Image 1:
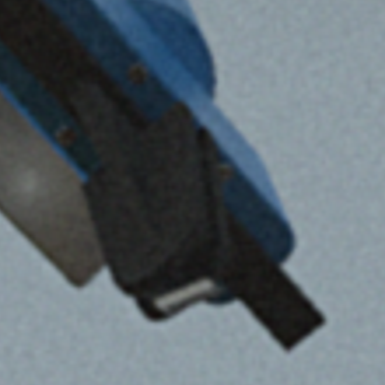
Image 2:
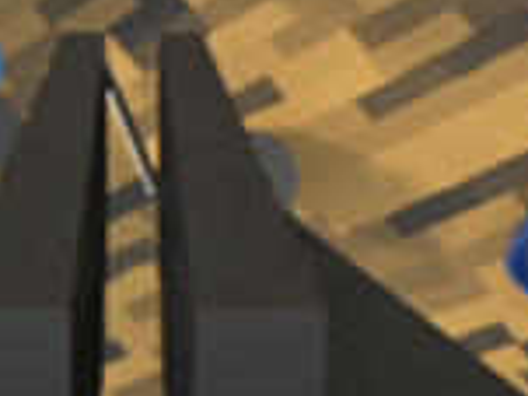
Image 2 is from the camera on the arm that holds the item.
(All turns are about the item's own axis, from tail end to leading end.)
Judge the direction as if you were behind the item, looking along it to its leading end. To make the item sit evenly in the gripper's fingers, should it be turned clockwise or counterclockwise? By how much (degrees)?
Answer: 23° clockwise

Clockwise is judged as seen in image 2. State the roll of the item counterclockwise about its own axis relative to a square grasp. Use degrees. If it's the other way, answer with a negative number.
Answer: 23

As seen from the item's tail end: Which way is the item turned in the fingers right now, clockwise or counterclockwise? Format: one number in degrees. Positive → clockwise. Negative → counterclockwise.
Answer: -23

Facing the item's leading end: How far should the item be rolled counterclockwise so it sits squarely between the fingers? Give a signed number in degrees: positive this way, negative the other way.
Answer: 23
